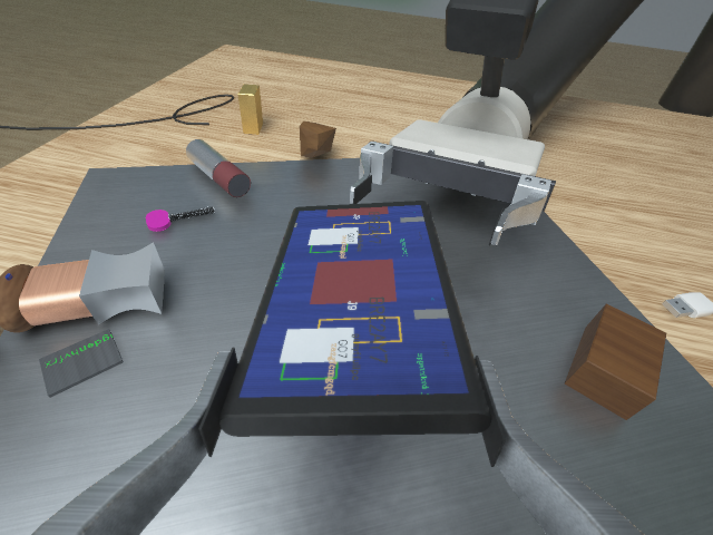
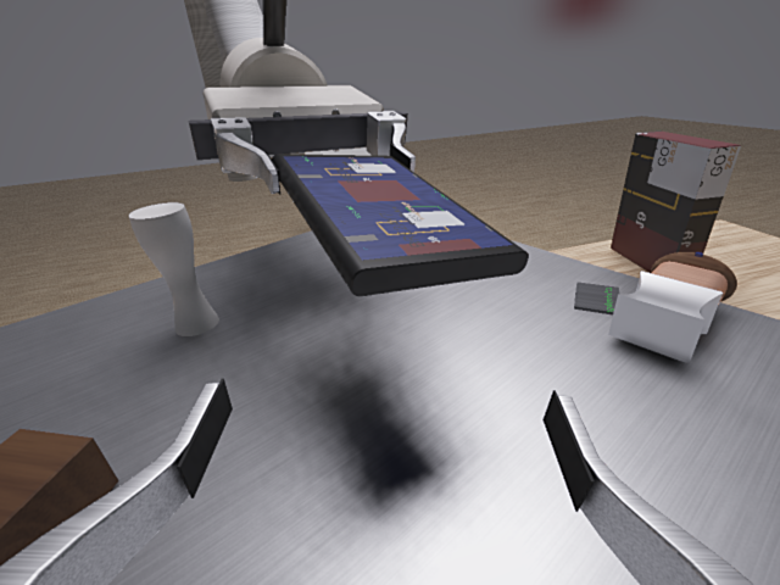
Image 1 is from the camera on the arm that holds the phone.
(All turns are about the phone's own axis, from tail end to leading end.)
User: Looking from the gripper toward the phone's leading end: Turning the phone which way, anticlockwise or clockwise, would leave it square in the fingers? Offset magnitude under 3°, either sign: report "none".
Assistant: clockwise

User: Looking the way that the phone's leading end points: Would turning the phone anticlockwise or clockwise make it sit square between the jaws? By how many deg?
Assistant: 5° clockwise
